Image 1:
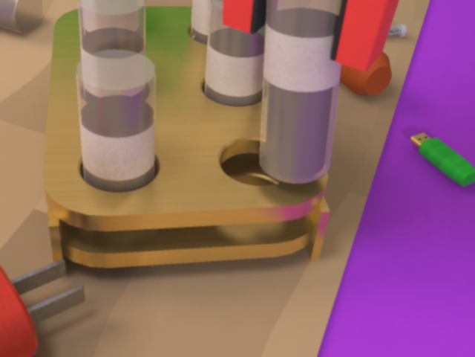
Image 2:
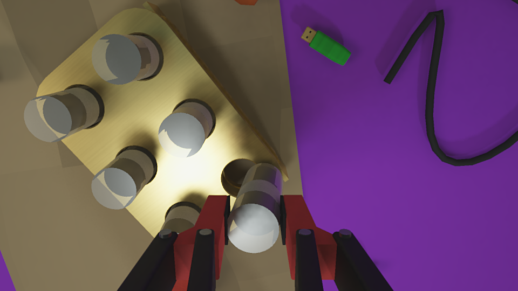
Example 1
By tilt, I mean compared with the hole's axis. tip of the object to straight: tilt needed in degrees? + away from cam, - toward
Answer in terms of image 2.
-2°
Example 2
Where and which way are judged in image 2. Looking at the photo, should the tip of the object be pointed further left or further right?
It should be pointed further left.
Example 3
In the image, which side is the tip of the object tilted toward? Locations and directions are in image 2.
Right
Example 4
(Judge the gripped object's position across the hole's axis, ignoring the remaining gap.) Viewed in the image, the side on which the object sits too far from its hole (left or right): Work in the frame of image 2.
Right
